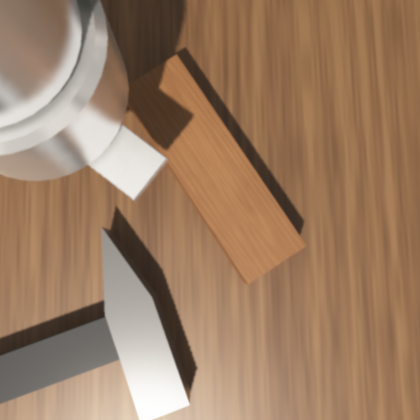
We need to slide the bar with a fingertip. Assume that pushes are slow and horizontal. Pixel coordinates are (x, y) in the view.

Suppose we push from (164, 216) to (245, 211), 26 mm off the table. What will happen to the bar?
It slides, and turns counterclockwise by about 25° (seen from above).
